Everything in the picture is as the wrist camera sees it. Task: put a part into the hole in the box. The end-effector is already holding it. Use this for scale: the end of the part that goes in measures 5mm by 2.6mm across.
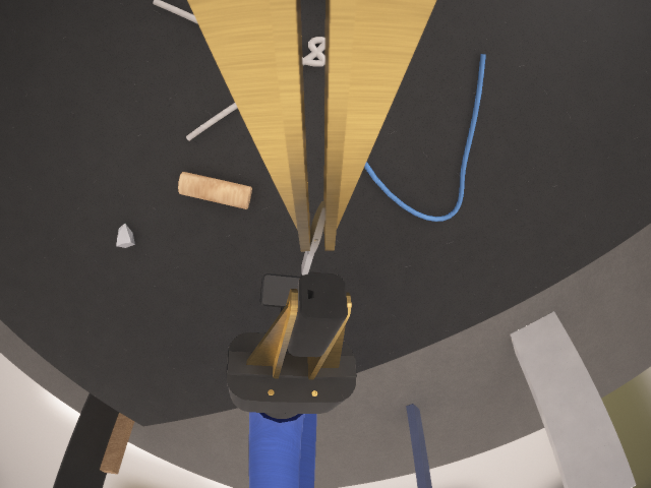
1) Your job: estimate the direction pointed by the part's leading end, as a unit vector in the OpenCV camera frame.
[-0.21, 0.61, 0.76]
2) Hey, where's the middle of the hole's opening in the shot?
(310, 294)
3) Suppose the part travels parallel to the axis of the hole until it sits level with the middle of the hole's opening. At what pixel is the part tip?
(297, 294)
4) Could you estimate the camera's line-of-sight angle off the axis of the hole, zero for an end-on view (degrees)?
31 degrees
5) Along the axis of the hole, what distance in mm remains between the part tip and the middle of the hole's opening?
20.8 mm
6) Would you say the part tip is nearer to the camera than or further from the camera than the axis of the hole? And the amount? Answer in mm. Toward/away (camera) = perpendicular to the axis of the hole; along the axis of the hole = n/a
Nearer, 2.5 mm
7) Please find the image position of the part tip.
(304, 270)
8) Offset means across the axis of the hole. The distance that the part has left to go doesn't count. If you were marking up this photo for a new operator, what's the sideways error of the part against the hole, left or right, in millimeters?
Left, 5.9 mm
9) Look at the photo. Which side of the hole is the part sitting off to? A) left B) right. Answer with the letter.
A
